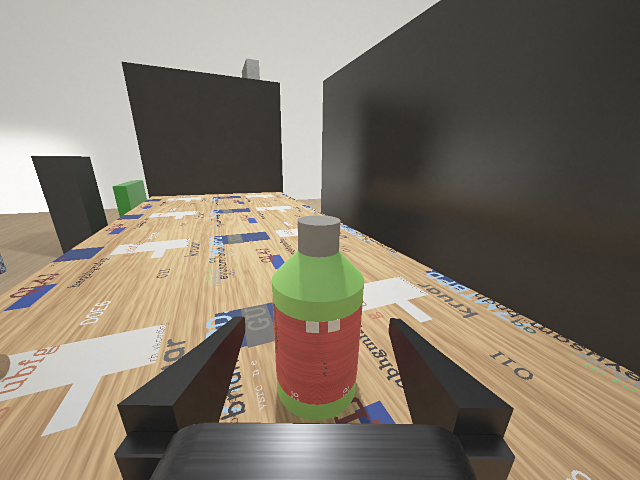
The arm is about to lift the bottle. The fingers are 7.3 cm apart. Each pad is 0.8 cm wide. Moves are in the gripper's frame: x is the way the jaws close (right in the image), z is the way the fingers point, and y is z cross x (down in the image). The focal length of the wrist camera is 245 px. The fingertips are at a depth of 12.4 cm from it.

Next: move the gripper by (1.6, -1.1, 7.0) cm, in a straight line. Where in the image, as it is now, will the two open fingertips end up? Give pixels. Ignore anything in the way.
(291, 252) and (386, 253)

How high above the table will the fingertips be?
10.7 cm

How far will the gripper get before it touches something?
About 4.2 cm
